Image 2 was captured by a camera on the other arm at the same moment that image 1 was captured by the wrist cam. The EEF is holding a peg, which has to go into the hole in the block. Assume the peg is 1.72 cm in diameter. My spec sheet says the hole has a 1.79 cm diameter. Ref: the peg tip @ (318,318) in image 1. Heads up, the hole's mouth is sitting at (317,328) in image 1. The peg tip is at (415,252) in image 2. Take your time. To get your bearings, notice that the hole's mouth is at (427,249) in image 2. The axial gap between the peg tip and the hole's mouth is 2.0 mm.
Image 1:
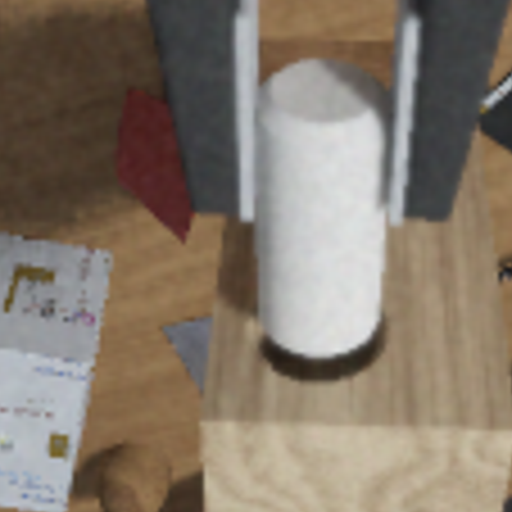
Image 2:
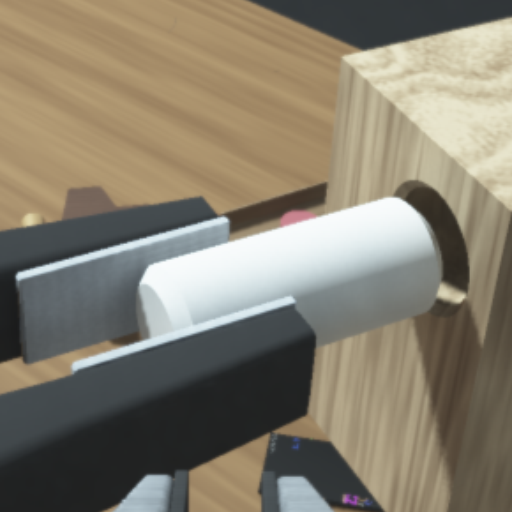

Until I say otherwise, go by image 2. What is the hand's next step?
It's lined up and straight, so slide it straight in.

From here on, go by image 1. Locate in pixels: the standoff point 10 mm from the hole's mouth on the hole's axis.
(319,279)

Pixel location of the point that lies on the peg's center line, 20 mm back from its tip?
(320,216)

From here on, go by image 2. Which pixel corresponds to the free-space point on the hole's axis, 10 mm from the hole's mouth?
(368,267)

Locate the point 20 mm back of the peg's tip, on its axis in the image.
(294,289)

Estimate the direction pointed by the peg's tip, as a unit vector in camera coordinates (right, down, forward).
[0.88, -0.26, 0.40]

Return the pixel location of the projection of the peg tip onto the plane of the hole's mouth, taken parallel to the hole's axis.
(427,249)

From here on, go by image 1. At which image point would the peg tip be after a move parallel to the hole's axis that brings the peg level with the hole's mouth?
(317,328)

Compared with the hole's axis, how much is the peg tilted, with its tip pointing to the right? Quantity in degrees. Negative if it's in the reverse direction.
0
